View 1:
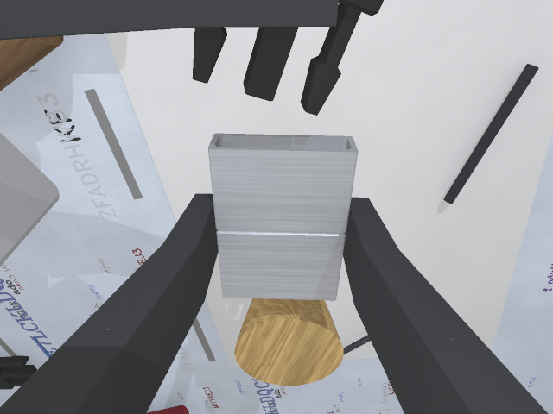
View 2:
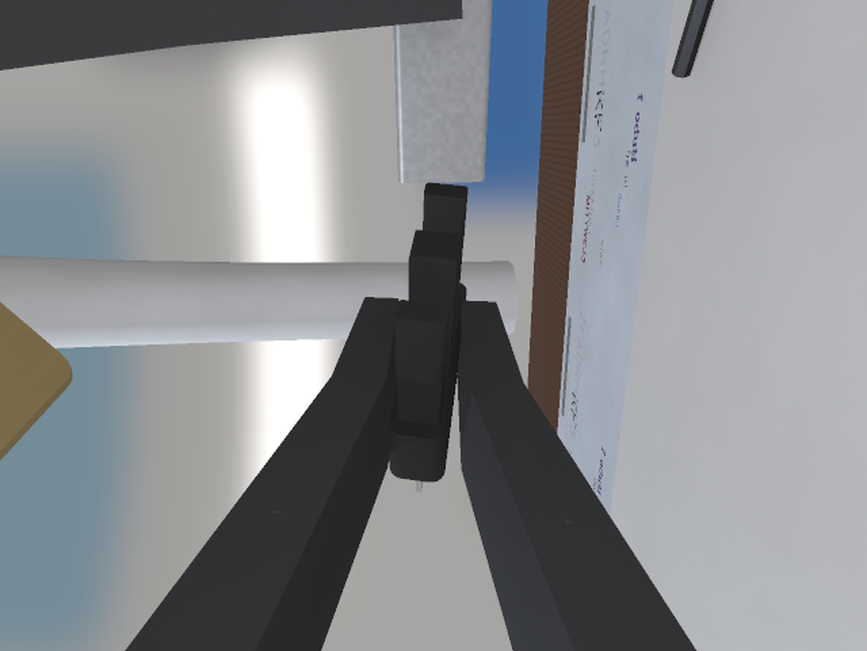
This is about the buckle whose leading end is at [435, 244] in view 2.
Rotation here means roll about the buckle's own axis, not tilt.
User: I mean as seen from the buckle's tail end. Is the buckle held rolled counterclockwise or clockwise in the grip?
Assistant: counterclockwise

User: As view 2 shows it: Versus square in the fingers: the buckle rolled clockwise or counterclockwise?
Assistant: clockwise

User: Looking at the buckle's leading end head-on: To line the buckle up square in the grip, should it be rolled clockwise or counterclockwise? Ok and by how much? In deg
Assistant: counterclockwise, 6°
